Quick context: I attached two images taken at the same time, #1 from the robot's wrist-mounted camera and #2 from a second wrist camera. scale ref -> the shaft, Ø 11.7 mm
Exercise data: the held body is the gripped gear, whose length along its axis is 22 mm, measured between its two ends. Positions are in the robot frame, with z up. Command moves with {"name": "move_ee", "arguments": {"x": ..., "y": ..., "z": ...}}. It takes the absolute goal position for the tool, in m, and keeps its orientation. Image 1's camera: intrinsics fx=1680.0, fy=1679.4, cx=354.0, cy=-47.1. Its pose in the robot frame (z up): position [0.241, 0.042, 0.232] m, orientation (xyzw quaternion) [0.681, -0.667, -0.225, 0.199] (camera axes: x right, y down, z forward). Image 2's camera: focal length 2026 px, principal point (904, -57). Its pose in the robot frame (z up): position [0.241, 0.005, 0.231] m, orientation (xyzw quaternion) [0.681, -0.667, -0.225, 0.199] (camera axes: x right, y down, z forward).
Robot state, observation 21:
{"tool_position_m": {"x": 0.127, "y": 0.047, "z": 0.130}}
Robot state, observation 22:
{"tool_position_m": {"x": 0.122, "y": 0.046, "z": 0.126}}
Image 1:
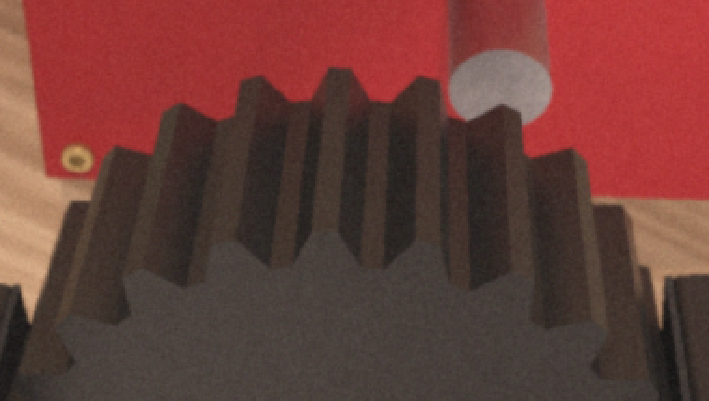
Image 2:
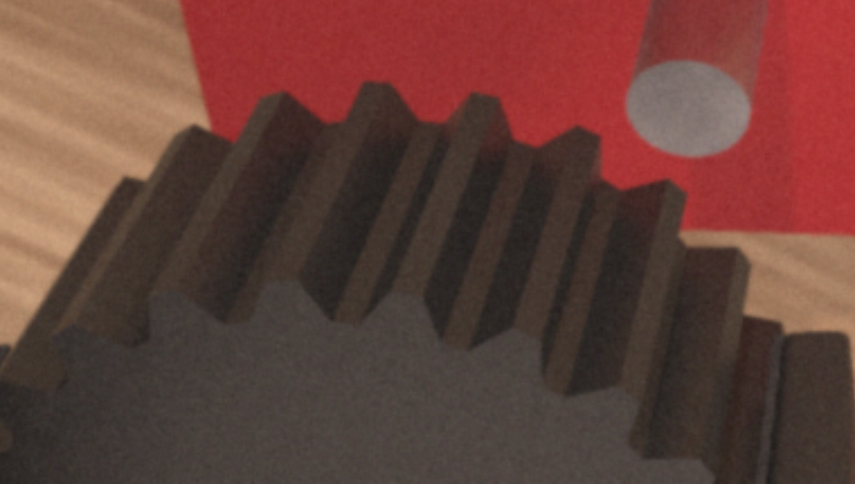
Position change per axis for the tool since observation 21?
{"x": -0.005, "y": -0.001, "z": -0.004}

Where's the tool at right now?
{"x": 0.122, "y": 0.046, "z": 0.126}
